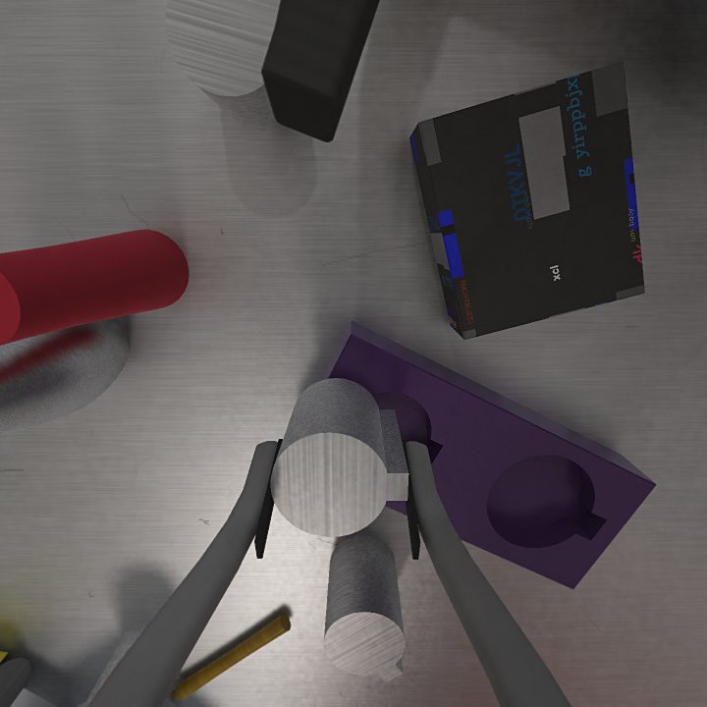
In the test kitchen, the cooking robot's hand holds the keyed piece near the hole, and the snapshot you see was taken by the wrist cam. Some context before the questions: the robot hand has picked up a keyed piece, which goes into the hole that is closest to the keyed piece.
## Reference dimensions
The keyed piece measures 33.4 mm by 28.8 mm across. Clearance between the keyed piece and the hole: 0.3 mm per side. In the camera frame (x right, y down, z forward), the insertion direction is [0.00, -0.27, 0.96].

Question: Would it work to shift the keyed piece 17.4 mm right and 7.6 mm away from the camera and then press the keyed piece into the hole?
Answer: Not yet. Roll the keyed piece 27° clockwise, as seen from its rear end. Then make that move, and slide it straight in.
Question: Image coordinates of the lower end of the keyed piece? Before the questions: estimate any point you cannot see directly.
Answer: (336, 419)
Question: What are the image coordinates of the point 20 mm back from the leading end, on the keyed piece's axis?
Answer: (333, 449)
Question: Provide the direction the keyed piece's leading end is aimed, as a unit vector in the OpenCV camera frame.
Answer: [0.00, -0.27, 0.96]
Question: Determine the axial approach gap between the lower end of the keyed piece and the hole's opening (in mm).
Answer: 4.9
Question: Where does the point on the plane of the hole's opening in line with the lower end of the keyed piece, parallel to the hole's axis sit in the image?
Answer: (337, 413)
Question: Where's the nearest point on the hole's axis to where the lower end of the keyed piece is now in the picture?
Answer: (389, 438)
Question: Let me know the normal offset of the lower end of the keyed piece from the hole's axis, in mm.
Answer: 19.0
